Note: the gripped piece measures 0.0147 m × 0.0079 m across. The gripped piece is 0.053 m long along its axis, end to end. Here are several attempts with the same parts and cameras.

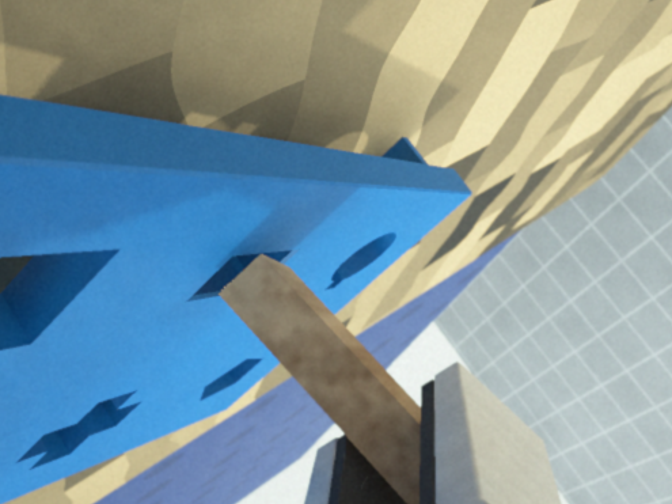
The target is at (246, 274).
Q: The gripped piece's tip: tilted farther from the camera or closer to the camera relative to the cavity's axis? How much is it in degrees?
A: 0°

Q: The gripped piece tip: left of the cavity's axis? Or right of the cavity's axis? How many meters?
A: right, 0.0008 m

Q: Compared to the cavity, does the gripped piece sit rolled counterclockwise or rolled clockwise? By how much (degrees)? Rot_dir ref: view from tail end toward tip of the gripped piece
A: clockwise, 21°

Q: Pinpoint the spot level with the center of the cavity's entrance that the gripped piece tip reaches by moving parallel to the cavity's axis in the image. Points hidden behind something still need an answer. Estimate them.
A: (247, 266)

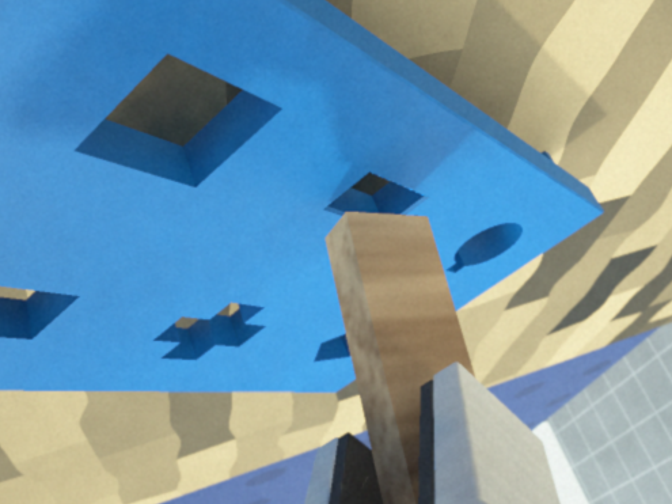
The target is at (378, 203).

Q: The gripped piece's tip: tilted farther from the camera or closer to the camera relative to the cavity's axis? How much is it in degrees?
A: closer, 1°

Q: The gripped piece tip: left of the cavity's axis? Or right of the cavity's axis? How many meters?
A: left, 0.0018 m

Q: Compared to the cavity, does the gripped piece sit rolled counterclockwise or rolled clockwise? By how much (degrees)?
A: counterclockwise, 24°

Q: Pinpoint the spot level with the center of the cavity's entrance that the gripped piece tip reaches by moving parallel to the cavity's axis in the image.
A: (363, 197)

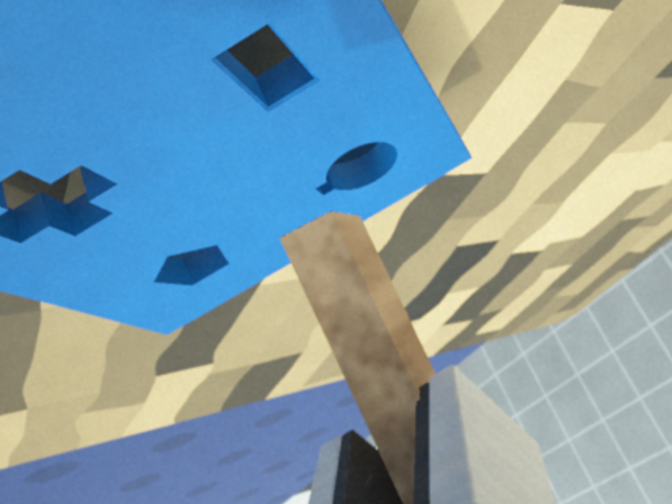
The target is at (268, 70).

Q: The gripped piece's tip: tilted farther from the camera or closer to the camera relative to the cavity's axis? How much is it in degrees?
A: closer, 18°

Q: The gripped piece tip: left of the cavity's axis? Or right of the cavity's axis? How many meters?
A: left, 0.0020 m

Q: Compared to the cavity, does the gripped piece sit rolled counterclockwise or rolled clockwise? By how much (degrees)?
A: counterclockwise, 1°

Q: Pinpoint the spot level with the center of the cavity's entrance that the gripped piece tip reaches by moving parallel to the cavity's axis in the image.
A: (257, 77)

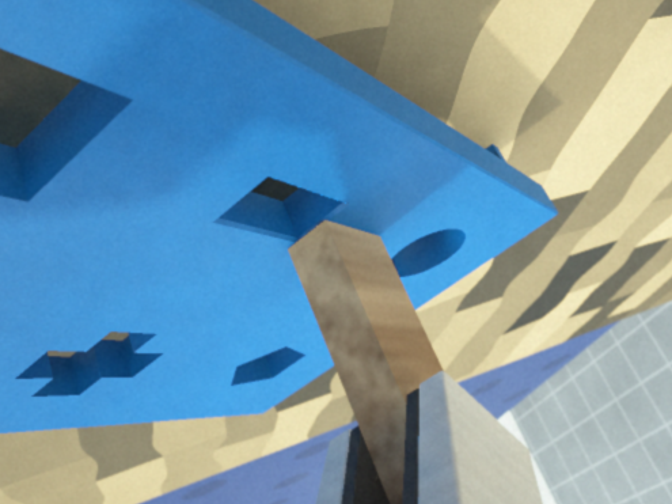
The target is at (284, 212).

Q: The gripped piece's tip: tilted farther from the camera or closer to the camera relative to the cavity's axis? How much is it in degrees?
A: 0°

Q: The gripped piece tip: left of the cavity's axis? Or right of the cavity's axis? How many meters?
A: right, 0.0051 m

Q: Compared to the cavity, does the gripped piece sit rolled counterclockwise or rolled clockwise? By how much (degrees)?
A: 0°

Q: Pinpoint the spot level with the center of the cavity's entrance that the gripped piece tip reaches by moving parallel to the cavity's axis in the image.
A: (335, 241)

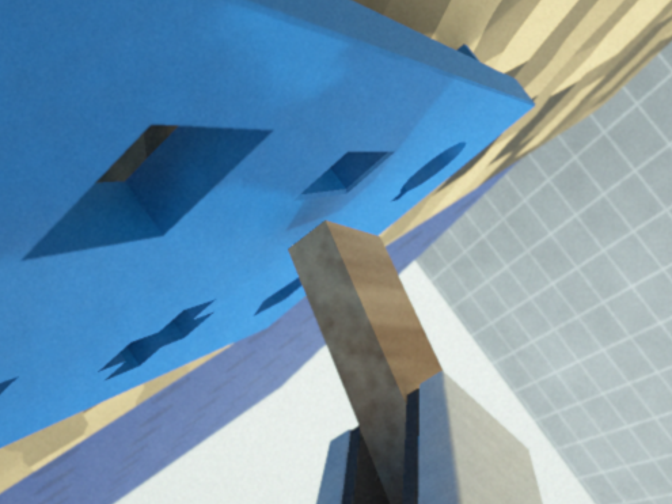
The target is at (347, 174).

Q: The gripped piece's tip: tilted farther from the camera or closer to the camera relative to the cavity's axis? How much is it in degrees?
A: farther, 17°

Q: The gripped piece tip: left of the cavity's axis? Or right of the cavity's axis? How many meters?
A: left, 0.0073 m

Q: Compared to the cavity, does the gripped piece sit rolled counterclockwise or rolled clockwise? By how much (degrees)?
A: 0°

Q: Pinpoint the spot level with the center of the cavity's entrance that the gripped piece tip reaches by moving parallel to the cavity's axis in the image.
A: (317, 217)

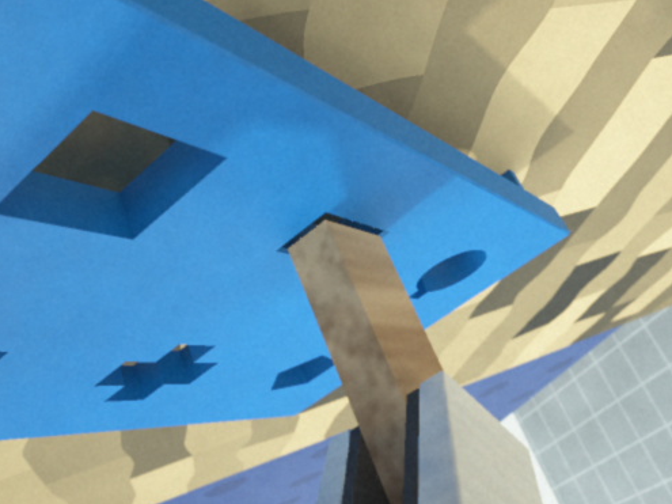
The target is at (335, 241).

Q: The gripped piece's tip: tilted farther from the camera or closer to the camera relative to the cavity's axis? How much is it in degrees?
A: 0°

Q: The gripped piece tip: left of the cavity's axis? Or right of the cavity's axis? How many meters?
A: 0.0000 m

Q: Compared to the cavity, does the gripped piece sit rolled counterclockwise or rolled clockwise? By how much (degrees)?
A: 0°

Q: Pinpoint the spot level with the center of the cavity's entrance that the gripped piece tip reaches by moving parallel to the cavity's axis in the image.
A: (335, 241)

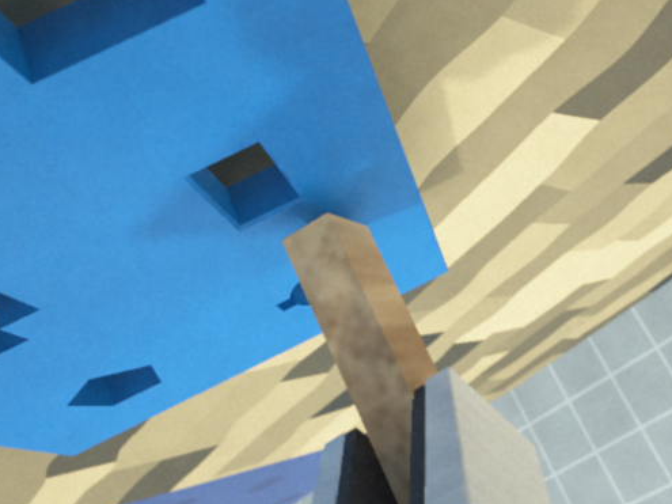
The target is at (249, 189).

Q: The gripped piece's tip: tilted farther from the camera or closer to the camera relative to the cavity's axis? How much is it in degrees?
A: closer, 9°

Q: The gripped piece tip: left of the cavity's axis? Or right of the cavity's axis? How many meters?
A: right, 0.0075 m

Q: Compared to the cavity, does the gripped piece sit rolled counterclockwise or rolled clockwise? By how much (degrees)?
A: counterclockwise, 14°

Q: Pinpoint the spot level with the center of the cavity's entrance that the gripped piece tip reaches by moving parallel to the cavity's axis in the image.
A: (320, 217)

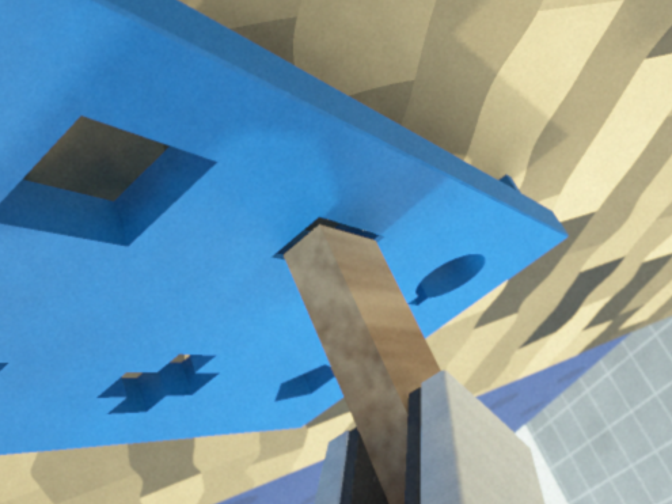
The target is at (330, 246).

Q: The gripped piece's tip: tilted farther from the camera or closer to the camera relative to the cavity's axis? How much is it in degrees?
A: 0°

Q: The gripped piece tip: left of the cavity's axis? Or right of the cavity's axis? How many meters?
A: 0.0000 m

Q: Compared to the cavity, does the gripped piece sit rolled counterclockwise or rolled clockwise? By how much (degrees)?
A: 0°

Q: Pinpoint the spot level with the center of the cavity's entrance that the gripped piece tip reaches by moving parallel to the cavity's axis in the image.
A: (330, 246)
